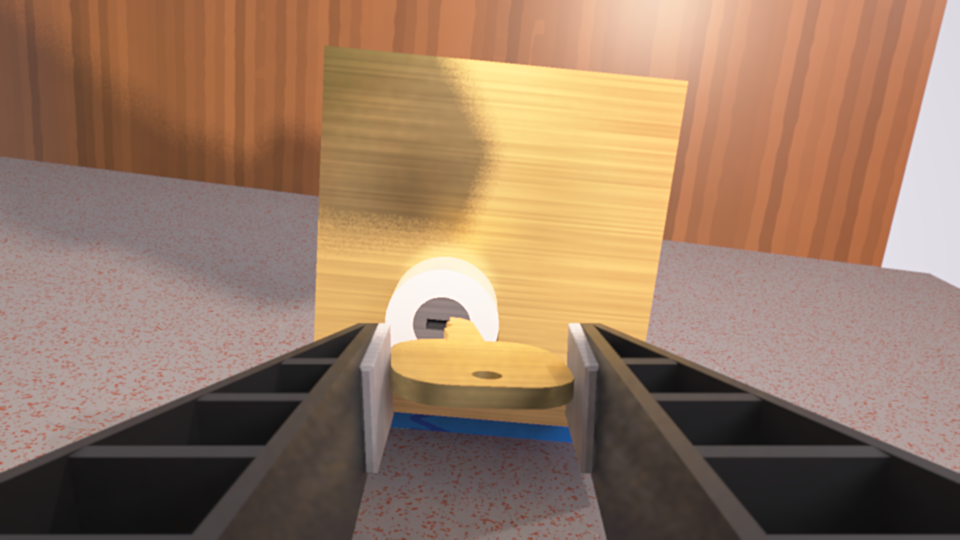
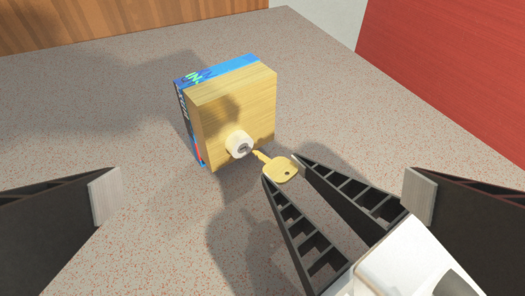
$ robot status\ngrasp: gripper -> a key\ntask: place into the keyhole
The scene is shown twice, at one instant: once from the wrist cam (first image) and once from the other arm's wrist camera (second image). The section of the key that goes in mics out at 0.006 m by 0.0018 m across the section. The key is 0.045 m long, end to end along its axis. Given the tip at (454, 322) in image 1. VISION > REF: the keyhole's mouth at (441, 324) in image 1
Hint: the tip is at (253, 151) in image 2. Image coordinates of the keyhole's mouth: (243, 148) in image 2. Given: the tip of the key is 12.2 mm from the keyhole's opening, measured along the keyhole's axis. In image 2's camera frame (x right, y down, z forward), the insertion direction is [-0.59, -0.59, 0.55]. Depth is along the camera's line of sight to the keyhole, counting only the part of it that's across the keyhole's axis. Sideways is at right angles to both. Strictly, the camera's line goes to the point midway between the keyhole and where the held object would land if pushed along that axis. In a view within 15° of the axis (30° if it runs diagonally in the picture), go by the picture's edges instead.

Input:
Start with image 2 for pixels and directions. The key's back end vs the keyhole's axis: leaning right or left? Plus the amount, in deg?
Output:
right, 10°
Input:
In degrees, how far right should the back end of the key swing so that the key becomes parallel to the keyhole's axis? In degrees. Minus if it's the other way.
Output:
-10
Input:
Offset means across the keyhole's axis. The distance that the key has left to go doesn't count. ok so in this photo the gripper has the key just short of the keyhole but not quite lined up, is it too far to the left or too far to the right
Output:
too far to the right
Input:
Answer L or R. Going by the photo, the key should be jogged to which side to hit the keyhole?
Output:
L
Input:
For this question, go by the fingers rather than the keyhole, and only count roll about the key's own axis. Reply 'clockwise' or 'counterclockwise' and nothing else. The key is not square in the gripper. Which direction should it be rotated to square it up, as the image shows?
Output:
counterclockwise
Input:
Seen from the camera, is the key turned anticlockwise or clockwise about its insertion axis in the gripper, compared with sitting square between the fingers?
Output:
Clockwise
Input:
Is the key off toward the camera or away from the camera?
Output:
toward the camera
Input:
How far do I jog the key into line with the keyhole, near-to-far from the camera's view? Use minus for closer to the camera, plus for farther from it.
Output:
+3.3 mm
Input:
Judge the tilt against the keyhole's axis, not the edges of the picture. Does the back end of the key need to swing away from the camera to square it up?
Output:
Yes
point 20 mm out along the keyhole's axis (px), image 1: (435, 361)
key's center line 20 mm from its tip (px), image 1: (467, 348)
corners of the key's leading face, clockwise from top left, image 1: (449, 317), (459, 317), (458, 327), (449, 327)
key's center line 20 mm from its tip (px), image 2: (269, 162)
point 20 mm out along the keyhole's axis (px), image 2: (255, 162)
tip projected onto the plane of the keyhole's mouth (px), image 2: (245, 143)
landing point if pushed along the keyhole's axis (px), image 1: (456, 303)
